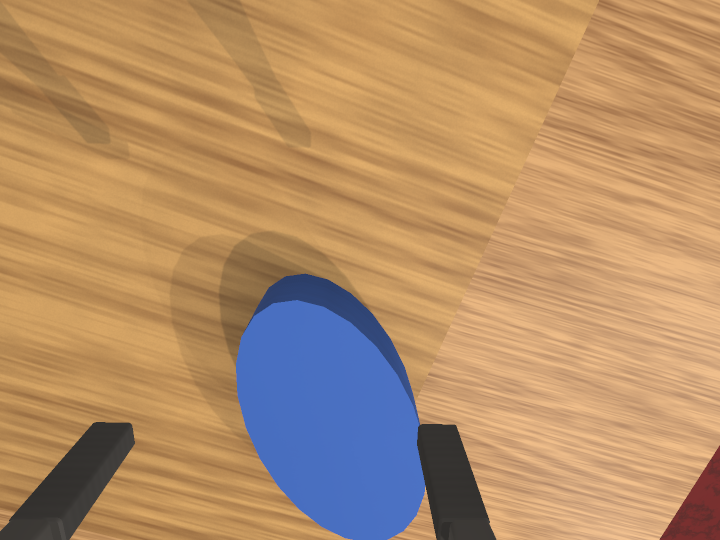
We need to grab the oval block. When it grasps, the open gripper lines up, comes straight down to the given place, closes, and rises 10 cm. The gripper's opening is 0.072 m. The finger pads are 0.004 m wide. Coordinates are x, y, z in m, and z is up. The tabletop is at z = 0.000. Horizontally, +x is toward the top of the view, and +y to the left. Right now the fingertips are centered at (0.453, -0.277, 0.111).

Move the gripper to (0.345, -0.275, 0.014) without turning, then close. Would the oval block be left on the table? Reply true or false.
true

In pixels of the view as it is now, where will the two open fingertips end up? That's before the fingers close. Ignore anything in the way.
(243, 488) and (379, 489)

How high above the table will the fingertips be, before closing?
0.014 m
